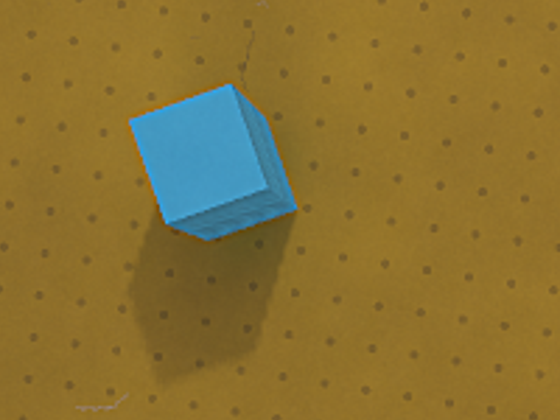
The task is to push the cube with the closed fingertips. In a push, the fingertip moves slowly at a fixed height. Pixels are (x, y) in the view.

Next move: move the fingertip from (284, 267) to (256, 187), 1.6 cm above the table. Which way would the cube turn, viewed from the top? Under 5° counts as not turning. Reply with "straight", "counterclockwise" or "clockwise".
counterclockwise

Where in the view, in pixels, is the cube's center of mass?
(218, 167)

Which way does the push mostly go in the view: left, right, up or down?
up
